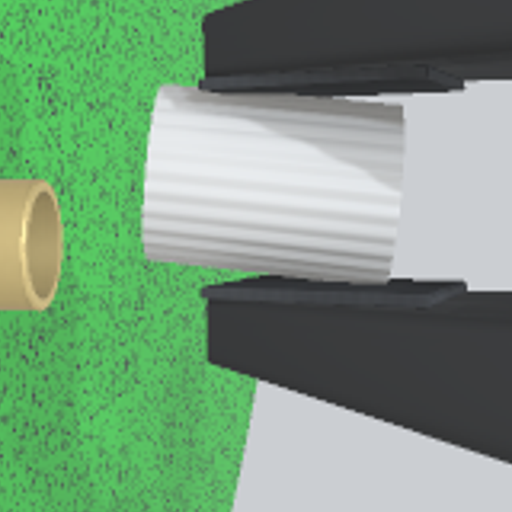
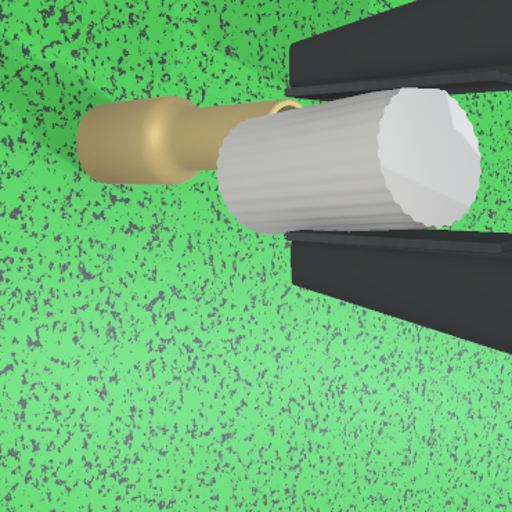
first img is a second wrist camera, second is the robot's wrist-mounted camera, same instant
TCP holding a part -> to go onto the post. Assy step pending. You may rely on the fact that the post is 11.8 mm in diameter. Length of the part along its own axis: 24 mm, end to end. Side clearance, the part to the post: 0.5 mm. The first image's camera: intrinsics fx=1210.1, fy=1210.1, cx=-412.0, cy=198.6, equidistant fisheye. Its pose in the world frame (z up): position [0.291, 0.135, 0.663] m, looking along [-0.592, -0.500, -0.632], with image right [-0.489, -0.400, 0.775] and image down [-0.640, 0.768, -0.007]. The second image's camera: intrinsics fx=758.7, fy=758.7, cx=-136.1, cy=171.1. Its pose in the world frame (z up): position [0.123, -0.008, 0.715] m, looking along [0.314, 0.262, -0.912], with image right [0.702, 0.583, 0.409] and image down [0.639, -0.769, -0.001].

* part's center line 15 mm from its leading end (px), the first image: (303, 186)
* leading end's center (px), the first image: (156, 172)
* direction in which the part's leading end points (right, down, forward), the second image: [-0.32, 0.11, 0.94]
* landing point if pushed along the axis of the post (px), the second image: (222, 175)
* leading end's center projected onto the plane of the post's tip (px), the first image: (89, 173)
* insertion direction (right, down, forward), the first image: [-0.77, 0.01, 0.63]

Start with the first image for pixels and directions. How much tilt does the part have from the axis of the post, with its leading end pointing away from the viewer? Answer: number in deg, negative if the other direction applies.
-5
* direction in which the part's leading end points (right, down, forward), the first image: [-0.82, -0.10, 0.56]
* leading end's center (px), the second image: (262, 175)
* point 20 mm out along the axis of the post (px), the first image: (263, 246)
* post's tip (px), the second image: (290, 134)

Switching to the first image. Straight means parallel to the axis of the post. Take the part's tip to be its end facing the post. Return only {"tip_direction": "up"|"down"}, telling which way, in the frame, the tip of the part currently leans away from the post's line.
{"tip_direction": "up"}

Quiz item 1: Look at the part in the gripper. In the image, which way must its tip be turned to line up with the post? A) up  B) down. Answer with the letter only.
B
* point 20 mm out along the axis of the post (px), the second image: (420, 128)

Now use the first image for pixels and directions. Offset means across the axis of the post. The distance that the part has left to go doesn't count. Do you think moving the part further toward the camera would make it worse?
No

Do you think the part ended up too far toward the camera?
No
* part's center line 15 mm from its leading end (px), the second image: (357, 163)
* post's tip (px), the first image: (44, 245)

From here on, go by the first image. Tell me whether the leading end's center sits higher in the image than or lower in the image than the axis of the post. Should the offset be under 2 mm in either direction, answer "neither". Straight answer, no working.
higher

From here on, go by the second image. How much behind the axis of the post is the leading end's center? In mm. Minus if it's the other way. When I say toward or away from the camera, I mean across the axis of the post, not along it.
-16

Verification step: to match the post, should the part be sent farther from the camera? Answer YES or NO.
YES

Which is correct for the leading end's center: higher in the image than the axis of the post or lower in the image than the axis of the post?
lower

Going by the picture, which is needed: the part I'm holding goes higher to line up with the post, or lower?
higher
